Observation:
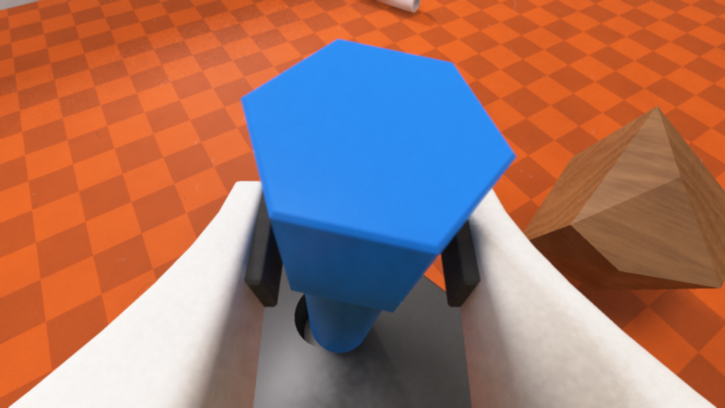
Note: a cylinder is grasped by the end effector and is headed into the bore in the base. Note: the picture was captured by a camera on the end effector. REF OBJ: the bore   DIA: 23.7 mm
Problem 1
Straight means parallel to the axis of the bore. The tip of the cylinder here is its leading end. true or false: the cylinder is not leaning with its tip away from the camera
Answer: false
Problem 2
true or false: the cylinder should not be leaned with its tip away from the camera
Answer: true
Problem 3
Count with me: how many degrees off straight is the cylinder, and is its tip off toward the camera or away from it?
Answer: 5.0 degrees, away from the camera.
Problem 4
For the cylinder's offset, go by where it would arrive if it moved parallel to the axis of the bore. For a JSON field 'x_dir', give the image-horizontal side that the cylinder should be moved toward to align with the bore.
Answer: left
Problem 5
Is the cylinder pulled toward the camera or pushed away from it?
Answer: pulled
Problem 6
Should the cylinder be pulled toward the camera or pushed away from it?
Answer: pushed
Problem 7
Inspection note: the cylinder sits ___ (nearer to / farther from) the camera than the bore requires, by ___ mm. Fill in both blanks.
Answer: Nearer to, 4.9 mm
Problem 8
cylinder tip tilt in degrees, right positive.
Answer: -4.2
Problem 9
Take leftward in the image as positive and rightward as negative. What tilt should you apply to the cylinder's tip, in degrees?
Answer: -4.2°
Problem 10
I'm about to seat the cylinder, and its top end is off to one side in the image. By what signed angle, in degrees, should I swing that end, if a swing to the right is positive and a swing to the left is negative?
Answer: -4.2°
